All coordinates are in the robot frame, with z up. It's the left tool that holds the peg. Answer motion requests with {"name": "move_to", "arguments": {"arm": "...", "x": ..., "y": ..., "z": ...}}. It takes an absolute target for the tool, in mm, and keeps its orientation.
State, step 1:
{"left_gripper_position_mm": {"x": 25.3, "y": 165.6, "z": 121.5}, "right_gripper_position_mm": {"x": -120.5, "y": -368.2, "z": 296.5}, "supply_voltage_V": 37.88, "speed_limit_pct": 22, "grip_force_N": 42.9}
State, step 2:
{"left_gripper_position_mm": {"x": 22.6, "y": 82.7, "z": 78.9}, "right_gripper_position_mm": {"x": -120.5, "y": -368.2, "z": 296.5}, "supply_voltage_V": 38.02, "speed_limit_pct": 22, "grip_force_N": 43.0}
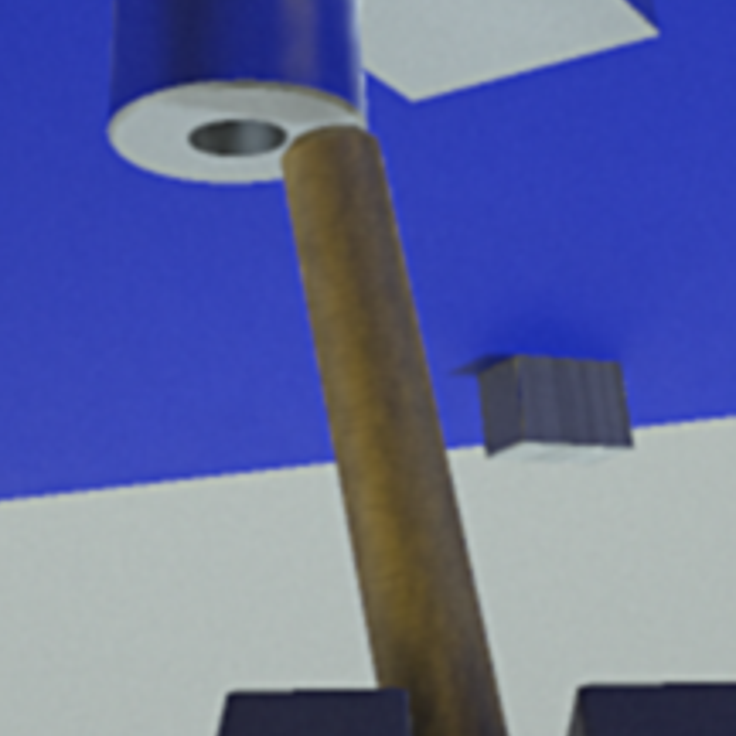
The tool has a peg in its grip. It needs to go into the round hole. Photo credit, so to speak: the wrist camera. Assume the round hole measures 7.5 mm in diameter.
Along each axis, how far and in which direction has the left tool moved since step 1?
{"x": -2.7, "y": -82.9, "z": -42.6}
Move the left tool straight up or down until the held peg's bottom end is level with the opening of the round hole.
{"name": "move_to", "arguments": {"arm": "left", "x": 22.6, "y": 82.7, "z": 76.9}}
